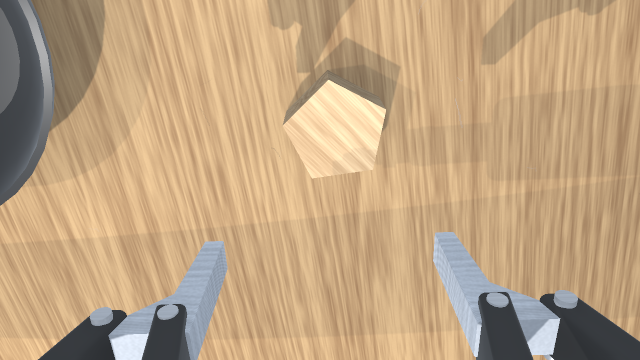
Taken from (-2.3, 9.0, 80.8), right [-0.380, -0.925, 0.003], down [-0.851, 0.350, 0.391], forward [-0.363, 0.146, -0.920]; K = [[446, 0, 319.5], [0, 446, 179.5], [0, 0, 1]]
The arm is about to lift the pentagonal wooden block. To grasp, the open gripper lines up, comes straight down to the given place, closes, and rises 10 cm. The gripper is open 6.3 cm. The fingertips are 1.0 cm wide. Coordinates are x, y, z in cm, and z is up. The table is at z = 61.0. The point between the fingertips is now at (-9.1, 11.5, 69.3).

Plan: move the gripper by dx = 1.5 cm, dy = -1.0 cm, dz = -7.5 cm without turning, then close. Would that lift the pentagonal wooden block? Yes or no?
Yes
